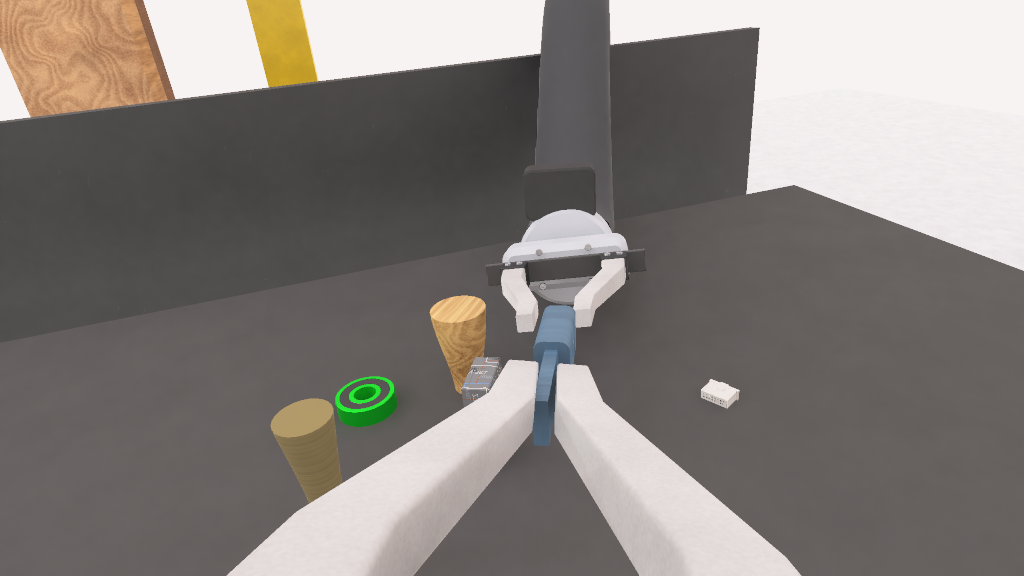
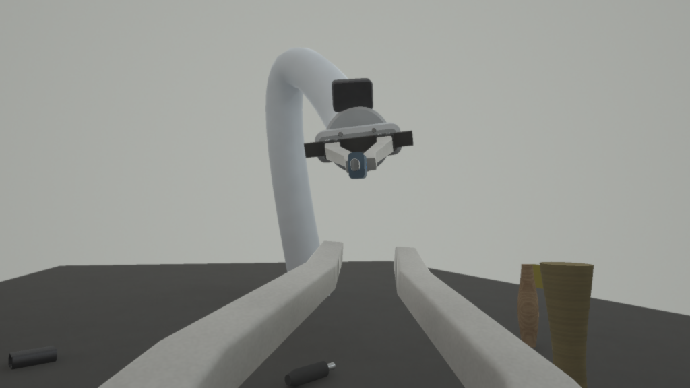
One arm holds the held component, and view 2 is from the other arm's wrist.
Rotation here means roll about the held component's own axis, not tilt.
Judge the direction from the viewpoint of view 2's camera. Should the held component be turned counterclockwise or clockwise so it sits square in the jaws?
counterclockwise
